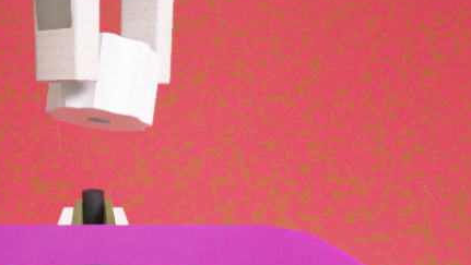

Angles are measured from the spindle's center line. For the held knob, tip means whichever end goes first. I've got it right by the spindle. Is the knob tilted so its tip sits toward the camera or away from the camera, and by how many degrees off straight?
Tip toward the camera, 14°
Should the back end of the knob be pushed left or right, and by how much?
Left, 8°
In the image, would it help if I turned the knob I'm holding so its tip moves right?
Yes
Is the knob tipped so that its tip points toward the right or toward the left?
Its tip points toward the left.
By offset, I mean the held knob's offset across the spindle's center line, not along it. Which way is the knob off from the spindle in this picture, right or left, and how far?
Right, 1.5 mm
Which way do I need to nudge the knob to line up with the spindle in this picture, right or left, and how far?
Left, 1.5 mm
